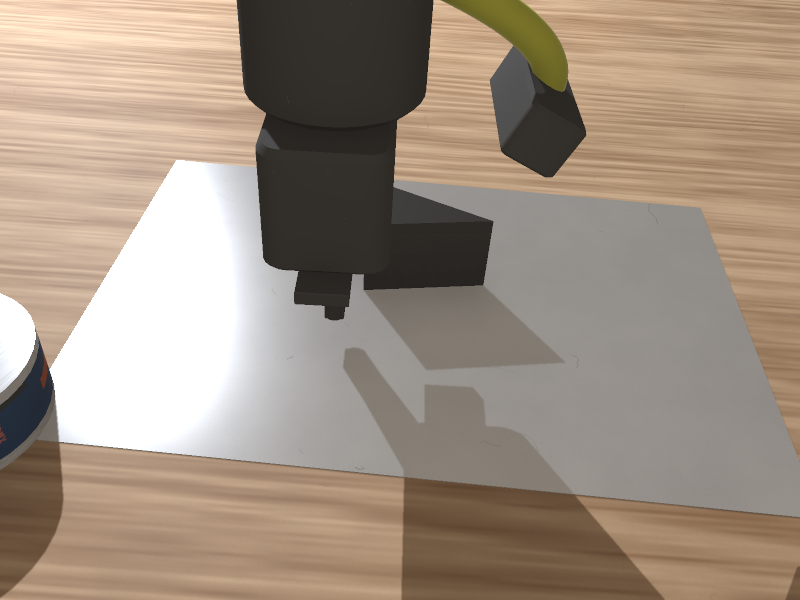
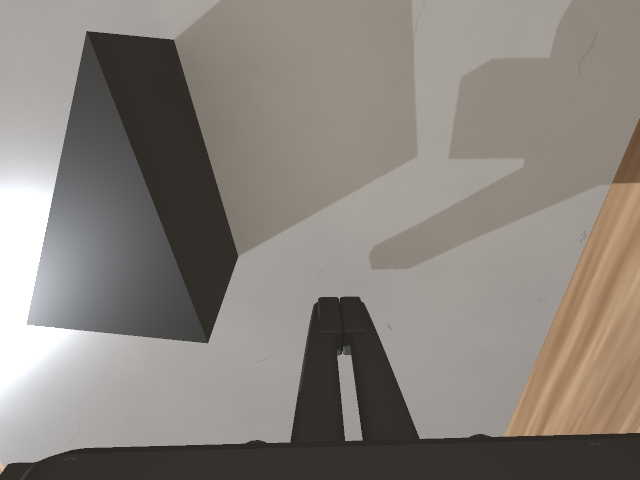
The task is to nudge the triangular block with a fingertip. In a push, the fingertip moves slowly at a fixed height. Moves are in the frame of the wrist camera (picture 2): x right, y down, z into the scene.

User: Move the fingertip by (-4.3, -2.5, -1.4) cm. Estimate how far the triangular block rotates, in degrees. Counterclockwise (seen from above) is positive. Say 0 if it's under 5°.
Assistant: -31

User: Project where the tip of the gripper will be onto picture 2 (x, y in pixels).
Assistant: (188, 228)

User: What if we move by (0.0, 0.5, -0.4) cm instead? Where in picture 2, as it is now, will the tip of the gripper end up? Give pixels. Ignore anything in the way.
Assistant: (339, 326)

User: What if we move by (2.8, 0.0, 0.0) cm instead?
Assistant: (426, 308)

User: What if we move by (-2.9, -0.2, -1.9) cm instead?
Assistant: (232, 313)

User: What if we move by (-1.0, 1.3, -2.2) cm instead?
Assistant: (303, 371)

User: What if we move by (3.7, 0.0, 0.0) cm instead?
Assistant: (456, 308)

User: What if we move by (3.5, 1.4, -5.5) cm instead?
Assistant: (559, 451)
